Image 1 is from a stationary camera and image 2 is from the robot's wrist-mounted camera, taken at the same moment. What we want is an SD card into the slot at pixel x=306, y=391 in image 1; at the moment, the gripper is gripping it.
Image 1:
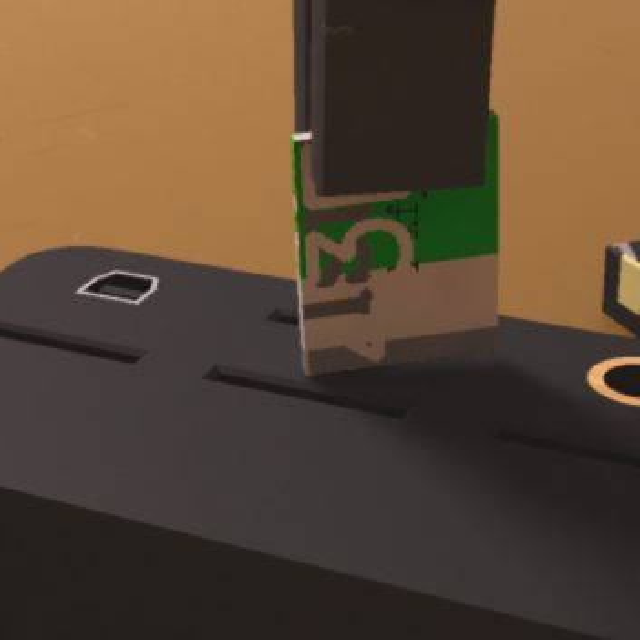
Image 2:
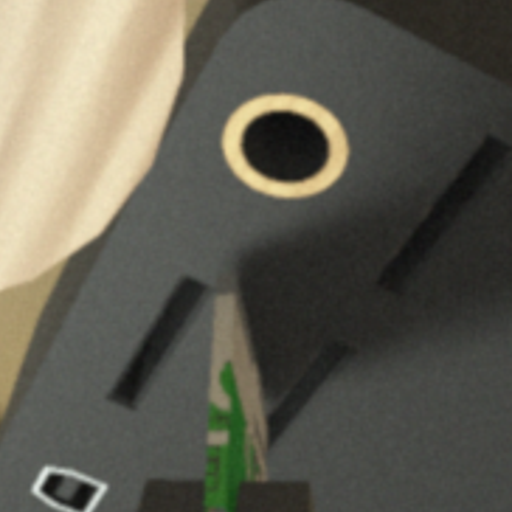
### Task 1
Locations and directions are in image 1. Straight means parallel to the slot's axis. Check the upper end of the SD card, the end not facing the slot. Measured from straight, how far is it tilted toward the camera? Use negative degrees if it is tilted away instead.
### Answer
6°
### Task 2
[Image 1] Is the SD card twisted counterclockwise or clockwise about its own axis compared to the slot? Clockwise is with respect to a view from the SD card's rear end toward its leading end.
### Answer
Counterclockwise
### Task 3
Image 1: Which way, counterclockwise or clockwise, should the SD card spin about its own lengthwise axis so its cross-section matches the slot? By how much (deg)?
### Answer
34 deg clockwise
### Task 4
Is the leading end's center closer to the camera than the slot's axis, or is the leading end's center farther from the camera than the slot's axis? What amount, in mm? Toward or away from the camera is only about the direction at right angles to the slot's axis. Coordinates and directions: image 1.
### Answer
7.2 mm farther
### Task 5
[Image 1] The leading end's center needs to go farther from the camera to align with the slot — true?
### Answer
No
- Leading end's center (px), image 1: [399, 360]
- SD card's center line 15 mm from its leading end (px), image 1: [397, 253]
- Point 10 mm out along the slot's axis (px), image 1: [306, 315]
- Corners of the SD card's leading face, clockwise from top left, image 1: [302, 368], [493, 343], [498, 351], [305, 376]
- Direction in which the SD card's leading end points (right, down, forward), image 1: [0.11, 0.89, 0.45]
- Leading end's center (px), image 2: [243, 341]
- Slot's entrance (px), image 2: [294, 405]
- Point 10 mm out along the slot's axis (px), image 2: [286, 465]
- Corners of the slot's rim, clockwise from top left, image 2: [329, 343], [350, 352], [263, 460], [243, 452]
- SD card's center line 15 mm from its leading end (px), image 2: [239, 440]
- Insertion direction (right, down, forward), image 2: [-0.02, -0.58, 0.82]
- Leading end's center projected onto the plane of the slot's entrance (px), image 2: [244, 335]
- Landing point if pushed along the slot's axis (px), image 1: [399, 367]
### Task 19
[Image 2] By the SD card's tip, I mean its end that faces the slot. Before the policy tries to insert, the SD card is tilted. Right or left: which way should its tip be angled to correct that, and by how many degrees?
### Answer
Right, 6 degrees
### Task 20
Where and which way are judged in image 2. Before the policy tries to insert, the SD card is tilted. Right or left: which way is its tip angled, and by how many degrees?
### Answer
Left, 6 degrees
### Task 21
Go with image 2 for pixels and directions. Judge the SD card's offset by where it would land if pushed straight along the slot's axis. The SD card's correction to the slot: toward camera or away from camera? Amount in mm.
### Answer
Away from camera, 11.0 mm.
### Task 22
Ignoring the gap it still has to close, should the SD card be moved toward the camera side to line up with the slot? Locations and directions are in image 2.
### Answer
No
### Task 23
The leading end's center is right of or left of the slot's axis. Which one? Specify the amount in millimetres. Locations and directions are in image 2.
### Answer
7.5 mm left
